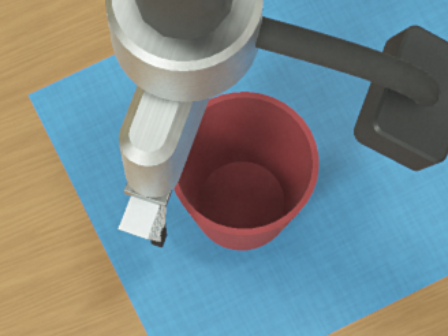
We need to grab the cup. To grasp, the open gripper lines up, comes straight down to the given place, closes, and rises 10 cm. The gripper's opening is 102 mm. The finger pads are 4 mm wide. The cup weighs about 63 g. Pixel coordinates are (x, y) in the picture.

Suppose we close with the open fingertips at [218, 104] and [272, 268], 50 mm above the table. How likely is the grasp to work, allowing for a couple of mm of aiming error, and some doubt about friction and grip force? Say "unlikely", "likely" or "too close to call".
likely
